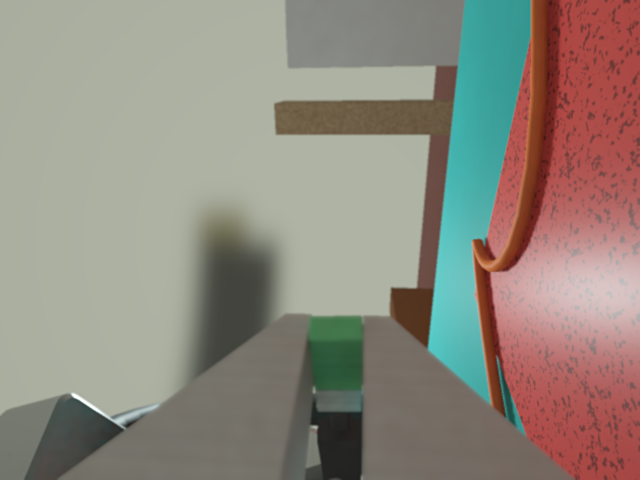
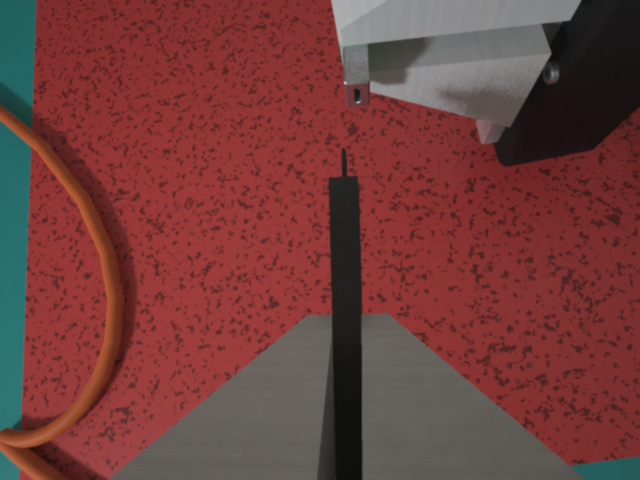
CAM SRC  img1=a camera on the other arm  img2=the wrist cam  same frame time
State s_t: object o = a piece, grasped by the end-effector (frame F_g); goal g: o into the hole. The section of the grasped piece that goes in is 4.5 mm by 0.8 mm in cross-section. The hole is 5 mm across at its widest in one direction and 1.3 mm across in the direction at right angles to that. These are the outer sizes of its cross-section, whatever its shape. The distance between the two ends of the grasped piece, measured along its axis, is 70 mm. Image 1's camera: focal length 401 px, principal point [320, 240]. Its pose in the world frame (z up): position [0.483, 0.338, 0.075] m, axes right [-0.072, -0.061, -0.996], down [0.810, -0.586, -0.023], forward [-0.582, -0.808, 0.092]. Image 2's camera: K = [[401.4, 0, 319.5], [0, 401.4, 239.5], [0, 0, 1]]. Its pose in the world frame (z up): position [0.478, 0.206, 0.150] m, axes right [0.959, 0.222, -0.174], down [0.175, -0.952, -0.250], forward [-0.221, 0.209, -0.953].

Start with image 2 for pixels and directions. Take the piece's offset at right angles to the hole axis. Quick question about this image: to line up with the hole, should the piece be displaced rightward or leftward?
It should be displaced rightward.

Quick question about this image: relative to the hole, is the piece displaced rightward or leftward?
It's displaced leftward.

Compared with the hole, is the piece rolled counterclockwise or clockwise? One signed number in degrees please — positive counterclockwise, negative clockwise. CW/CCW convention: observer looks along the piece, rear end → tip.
0.0
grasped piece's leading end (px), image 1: [339, 414]
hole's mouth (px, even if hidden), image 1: [339, 400]
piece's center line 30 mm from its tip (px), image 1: [342, 466]
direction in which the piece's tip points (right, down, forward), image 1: [-0.05, -0.76, -0.65]
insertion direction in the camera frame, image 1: [-0.05, -0.76, -0.65]
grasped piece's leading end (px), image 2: [344, 152]
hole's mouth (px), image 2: [357, 95]
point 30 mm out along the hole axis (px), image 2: [362, 237]
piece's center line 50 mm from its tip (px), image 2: [350, 425]
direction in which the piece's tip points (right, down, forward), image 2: [-0.01, -0.97, 0.25]
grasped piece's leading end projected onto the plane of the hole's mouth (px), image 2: [342, 96]
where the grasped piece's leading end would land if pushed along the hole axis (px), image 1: [338, 386]
